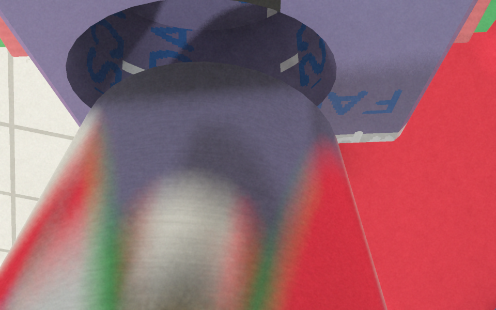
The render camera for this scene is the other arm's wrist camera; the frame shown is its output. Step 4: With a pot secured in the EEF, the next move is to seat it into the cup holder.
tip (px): (210, 164)
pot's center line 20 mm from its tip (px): (197, 288)
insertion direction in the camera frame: [-0.03, -0.92, 0.39]

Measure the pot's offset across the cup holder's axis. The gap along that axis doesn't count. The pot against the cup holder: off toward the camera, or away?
away
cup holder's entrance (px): (204, 84)
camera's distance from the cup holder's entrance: 8.1 cm
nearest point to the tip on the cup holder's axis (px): (204, 157)
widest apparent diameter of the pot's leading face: 258 px
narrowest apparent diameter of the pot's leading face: 174 px
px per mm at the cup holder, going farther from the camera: 3.4
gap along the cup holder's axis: 11.9 mm

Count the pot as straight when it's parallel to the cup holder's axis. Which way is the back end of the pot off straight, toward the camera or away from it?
Toward the camera, by 20°.
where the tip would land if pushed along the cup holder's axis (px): (210, 93)
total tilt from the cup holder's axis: 21 degrees
